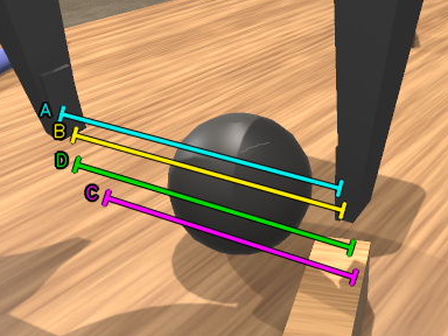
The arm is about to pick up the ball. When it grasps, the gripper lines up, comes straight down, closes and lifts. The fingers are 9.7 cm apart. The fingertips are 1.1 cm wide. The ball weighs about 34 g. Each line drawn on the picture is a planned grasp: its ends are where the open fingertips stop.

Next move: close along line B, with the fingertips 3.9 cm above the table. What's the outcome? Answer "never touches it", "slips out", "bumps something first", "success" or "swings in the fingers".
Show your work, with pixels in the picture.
Open fingertips: (74, 135) and (342, 210)
Way in: clear.
The fingers overlap it by 0.4 cm from their tips.
They meet a corner or a slope.
That's too steep for friction to hold.
Answer: slips out
